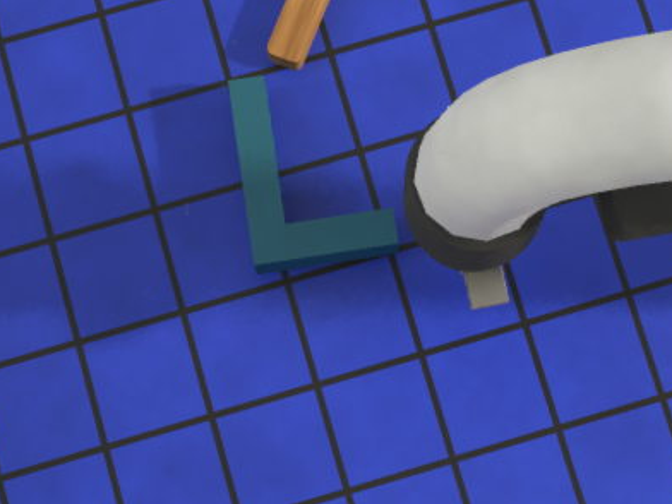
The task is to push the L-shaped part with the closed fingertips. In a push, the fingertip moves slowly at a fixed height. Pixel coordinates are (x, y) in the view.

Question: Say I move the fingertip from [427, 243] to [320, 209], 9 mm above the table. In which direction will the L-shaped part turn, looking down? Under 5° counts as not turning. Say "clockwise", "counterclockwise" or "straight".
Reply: straight
